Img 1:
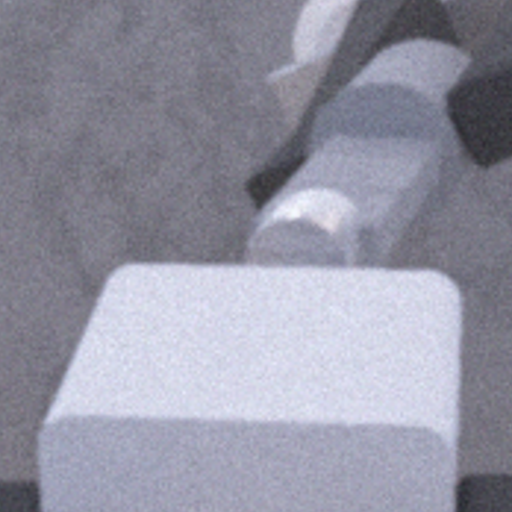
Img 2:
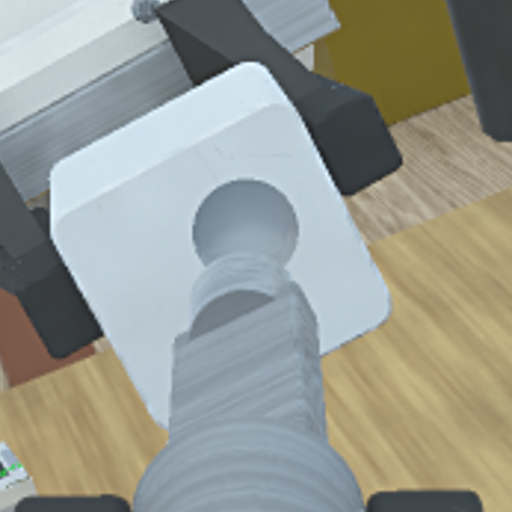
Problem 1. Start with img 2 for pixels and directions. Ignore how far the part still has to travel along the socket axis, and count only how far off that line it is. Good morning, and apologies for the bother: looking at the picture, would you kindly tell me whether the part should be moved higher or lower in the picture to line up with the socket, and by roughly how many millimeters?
Higher, by 0.9 mm
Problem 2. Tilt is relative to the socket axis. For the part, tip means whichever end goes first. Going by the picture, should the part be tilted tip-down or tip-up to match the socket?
tip-down
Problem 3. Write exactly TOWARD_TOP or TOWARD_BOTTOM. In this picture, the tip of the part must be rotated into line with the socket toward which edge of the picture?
TOWARD_BOTTOM
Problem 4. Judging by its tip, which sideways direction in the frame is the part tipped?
Right
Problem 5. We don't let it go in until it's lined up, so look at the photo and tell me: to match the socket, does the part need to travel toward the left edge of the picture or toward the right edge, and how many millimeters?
Toward the right edge, 2.6 mm
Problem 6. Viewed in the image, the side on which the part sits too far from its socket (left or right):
Left
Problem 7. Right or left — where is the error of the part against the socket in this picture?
Left
